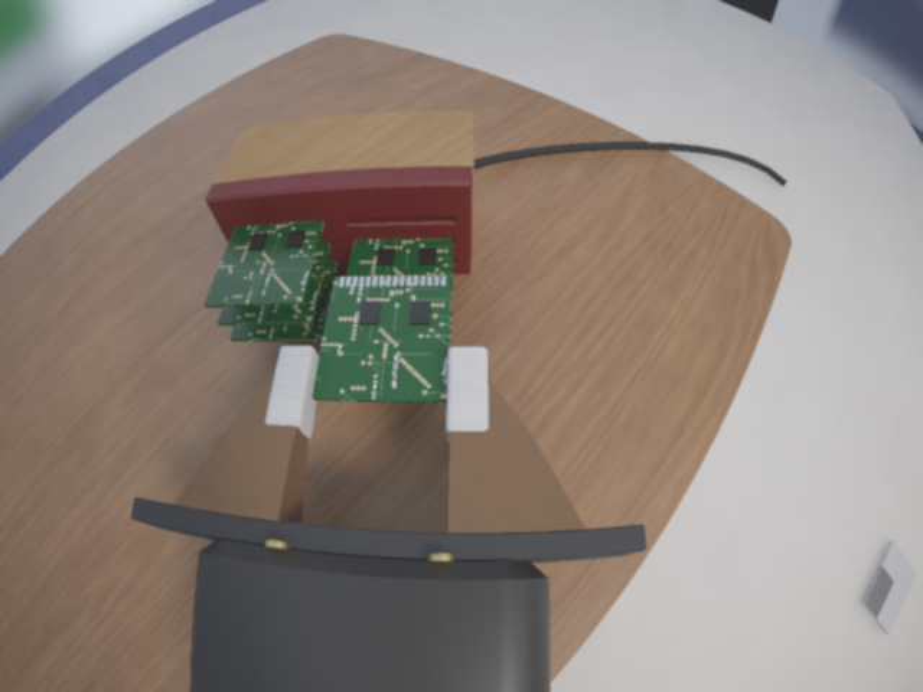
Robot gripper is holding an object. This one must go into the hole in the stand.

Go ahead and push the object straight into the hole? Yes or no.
Yes. It's lined up and straight, so slide it straight in.
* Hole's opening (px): (399, 221)
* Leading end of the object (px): (392, 276)
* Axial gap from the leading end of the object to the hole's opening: 0.0238 m
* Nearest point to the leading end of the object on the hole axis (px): (391, 276)
